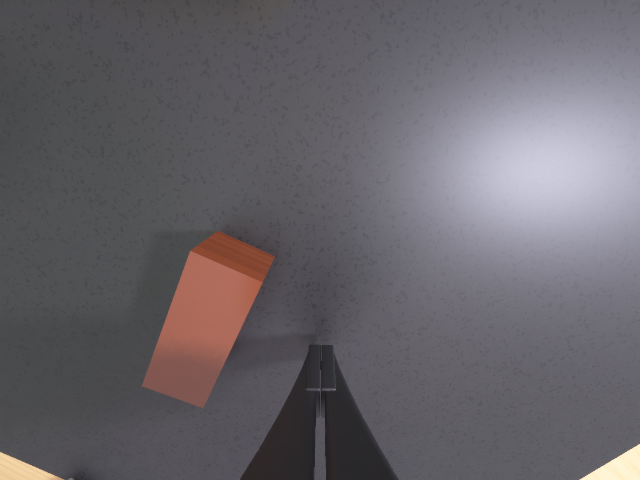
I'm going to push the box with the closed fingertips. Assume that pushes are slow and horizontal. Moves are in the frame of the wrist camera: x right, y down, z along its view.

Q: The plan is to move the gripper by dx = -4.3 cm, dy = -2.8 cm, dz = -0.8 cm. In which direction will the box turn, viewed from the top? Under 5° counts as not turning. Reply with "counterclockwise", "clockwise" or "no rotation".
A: counterclockwise

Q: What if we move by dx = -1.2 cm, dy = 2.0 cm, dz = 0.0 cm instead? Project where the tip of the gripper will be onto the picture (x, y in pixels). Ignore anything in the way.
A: (296, 398)

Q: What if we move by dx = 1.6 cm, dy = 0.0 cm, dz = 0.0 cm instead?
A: (355, 357)
